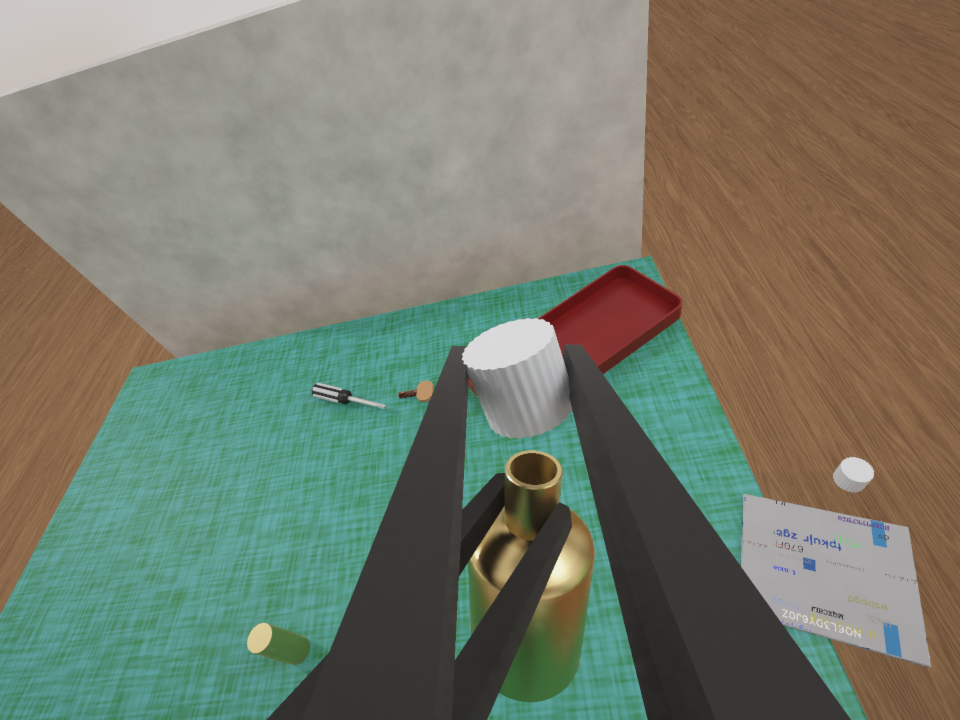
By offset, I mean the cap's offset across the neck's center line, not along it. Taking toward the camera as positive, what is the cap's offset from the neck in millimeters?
-4 mm
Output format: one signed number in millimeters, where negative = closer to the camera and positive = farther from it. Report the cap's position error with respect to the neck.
4
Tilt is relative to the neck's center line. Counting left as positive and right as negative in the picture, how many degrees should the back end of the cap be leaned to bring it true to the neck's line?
-18°
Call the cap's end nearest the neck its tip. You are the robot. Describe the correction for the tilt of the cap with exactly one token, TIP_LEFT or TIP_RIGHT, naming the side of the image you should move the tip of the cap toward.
TIP_LEFT
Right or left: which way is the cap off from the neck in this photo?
It's off to the left.
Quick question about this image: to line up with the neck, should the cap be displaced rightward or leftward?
It should be displaced rightward.
